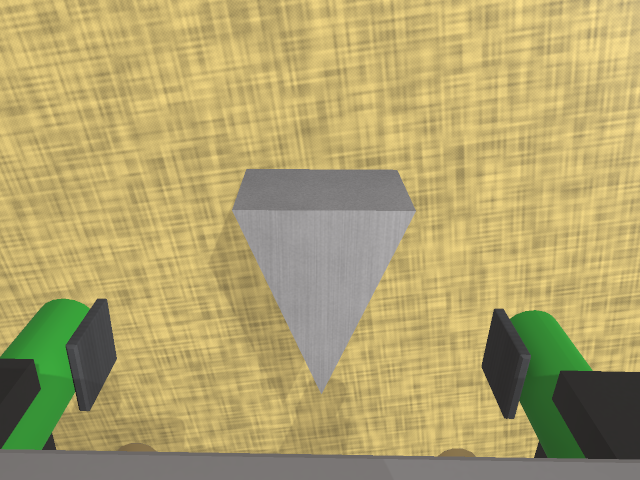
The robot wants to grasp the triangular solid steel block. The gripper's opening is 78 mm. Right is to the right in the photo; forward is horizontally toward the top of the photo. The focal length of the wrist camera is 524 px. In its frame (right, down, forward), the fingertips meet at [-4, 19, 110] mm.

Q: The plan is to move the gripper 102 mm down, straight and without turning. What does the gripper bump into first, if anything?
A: The table

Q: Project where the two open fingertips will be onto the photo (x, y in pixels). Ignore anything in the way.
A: [204, 170] and [407, 177]

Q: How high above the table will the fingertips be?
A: -14 mm

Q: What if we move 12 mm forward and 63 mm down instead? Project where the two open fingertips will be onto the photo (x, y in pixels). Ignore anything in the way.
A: [176, 172] and [430, 180]

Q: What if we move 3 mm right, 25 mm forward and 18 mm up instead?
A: [63, 264] and [560, 277]

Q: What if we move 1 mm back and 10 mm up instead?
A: [96, 362] and [500, 371]

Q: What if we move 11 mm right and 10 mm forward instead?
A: [161, 288] and [548, 298]
